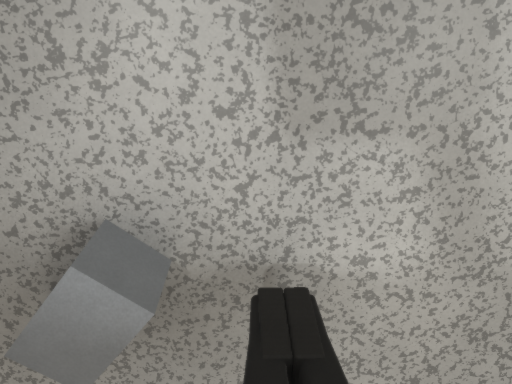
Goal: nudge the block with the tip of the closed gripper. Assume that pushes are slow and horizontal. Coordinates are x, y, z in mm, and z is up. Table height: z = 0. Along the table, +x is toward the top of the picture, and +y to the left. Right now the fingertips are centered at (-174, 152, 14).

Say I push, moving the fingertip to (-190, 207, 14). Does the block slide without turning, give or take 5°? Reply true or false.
false

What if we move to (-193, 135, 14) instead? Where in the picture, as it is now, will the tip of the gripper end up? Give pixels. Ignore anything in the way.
(337, 359)

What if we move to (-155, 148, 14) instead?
(298, 246)

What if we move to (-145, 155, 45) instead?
(284, 295)

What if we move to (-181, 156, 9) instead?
(263, 315)
